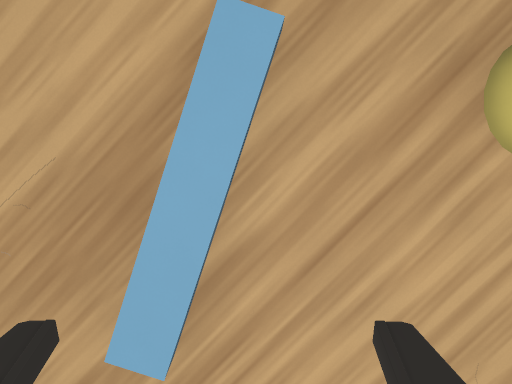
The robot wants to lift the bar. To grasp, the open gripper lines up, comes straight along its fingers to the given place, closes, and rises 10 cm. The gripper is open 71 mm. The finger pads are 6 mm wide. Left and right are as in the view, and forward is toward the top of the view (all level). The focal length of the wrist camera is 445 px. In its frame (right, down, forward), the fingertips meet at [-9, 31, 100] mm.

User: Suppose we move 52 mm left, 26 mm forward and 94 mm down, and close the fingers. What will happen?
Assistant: A finger hits the bar on the way in.

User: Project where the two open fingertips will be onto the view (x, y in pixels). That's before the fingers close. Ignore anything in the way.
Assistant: [32, 179] and [197, 179]

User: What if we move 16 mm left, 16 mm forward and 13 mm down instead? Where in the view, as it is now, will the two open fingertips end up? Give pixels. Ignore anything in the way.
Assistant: [15, 245] and [297, 245]
